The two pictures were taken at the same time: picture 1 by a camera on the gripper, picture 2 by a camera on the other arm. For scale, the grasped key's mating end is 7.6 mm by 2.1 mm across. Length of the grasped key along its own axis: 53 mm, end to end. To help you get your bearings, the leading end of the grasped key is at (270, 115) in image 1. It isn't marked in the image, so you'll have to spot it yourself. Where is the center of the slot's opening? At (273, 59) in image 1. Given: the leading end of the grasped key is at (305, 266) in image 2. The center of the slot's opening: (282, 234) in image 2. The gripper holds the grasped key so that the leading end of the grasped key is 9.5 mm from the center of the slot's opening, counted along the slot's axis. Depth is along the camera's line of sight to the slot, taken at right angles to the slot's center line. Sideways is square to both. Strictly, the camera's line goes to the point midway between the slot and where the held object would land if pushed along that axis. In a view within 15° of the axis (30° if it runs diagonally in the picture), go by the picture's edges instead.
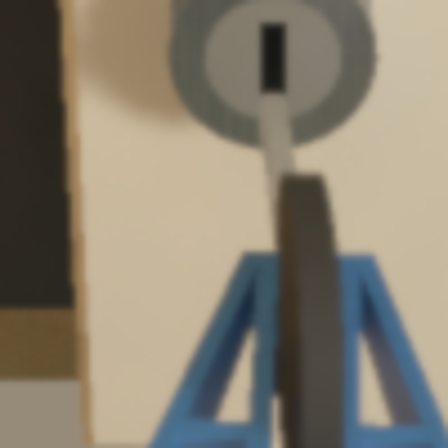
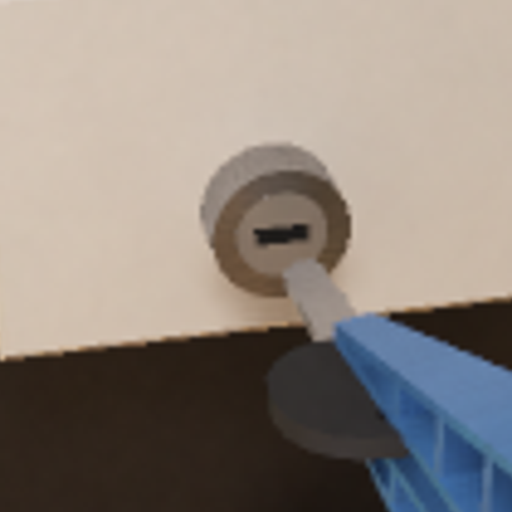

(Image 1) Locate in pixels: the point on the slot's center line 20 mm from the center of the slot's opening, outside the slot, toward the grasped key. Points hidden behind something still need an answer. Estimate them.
(277, 158)
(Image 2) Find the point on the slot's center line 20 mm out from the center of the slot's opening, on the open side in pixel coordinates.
(314, 299)
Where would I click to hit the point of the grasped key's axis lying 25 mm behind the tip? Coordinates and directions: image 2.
(348, 344)
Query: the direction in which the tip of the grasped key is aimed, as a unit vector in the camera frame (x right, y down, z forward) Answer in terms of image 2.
[-0.20, -0.47, 0.86]
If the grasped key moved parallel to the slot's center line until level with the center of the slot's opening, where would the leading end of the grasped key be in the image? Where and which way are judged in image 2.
(290, 236)
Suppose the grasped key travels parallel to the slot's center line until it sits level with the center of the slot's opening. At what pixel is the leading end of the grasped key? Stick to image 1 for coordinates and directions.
(268, 70)
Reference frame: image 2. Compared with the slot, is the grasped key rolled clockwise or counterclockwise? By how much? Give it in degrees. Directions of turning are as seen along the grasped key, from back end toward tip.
0°
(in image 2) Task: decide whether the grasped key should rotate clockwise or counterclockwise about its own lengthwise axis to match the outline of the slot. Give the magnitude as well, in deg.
0°
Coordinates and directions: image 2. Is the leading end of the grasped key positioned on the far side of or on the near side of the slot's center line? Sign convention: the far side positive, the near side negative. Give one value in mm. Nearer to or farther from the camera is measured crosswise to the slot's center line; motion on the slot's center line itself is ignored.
1
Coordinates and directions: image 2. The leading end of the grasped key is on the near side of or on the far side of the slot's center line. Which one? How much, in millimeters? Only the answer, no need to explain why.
1 mm to the far side
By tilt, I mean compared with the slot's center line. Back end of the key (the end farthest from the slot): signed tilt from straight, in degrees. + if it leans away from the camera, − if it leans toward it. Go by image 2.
-3°
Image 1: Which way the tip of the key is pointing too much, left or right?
It points too much to the left.
